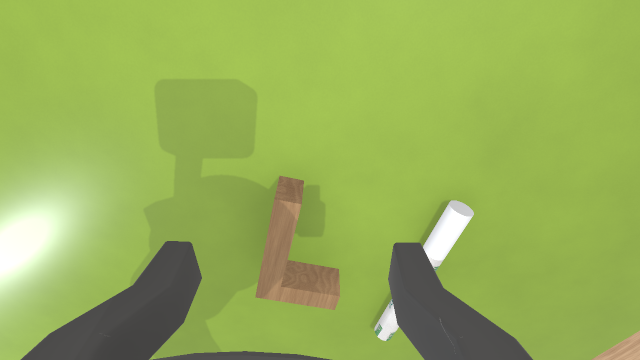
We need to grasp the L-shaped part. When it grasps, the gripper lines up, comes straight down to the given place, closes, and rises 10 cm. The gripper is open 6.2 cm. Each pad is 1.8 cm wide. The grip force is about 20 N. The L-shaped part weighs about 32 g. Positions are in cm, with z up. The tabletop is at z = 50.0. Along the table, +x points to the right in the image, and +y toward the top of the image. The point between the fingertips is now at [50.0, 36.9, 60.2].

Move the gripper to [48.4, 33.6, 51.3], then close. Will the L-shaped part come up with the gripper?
Yes.
